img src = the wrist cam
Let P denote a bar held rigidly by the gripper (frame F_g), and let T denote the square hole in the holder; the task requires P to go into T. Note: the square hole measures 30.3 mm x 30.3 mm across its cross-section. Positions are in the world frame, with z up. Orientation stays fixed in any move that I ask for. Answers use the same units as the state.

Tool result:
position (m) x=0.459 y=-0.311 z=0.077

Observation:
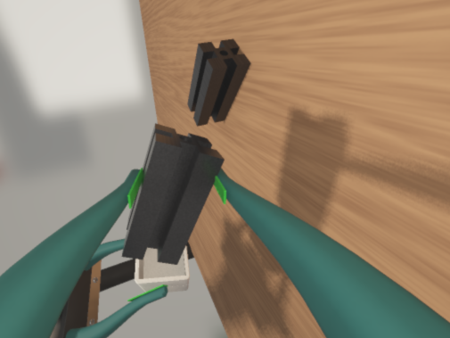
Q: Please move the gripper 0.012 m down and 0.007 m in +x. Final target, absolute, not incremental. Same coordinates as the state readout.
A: x=0.466 y=-0.311 z=0.065
